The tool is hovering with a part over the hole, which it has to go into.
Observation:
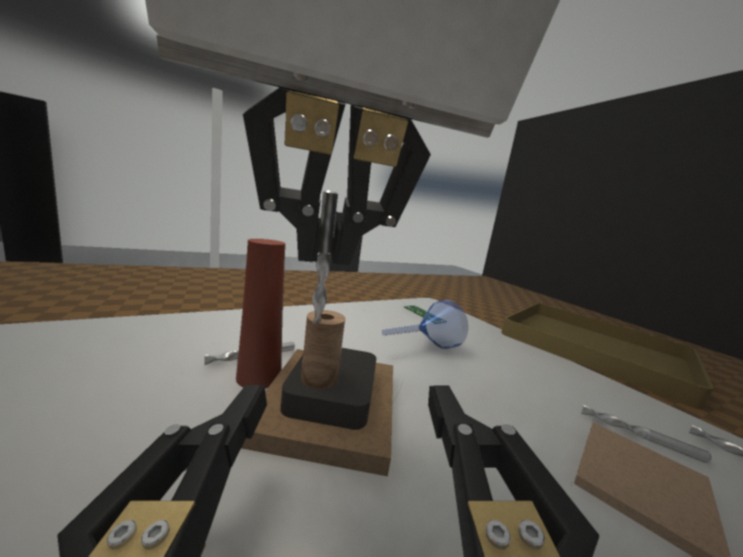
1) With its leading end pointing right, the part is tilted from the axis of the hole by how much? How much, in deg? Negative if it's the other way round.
0.0

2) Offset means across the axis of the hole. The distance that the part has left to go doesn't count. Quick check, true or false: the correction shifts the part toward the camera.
False

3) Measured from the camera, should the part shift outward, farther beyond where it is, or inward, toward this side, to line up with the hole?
Outward

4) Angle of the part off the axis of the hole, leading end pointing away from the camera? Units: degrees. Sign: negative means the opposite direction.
0.0

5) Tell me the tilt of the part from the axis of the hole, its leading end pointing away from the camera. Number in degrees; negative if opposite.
0.0

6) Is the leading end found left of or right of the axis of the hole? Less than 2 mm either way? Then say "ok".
left

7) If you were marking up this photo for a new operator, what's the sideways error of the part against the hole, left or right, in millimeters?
Left, 4.6 mm
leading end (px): (317, 321)
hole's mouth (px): (326, 316)
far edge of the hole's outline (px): (326, 313)
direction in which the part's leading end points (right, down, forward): [-0.14, 0.96, 0.23]
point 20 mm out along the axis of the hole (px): (330, 282)

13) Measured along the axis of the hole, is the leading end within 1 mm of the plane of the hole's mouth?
yes
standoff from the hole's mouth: 0.2 mm
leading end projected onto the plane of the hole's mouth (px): (317, 321)
